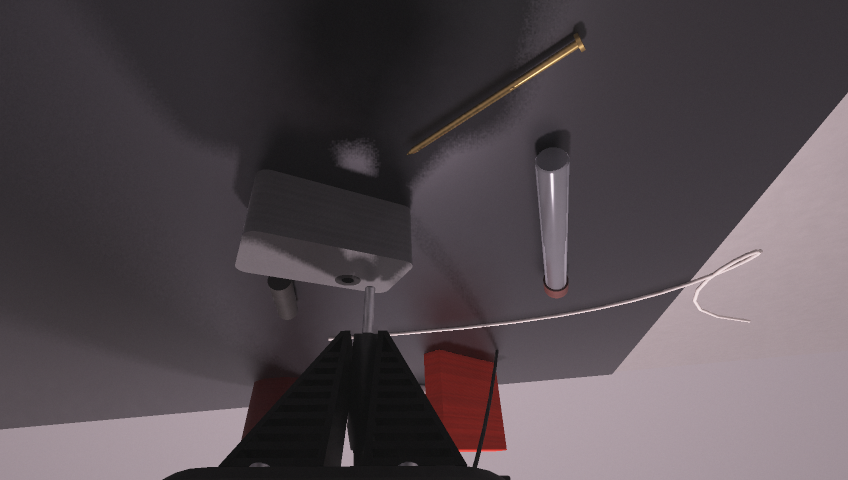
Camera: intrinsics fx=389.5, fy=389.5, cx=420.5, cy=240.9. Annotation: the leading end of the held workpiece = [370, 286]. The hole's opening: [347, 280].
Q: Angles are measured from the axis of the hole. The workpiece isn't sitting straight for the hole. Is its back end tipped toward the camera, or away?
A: Away
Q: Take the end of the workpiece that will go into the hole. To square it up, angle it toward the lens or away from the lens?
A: Away from the lens
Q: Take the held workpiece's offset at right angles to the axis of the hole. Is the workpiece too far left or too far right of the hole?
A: right
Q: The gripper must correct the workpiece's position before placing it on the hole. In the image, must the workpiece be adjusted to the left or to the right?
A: To the left
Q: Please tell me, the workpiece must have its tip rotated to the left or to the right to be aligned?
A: To the left.
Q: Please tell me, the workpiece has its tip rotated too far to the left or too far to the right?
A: Too far to the right.
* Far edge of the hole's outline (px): [347, 282]
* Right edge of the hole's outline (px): [354, 280]
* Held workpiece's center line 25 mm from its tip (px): [366, 354]
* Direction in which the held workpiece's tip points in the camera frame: [0.02, -0.95, 0.32]
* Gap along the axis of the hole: 2.5 mm
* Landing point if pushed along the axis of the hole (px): [370, 280]
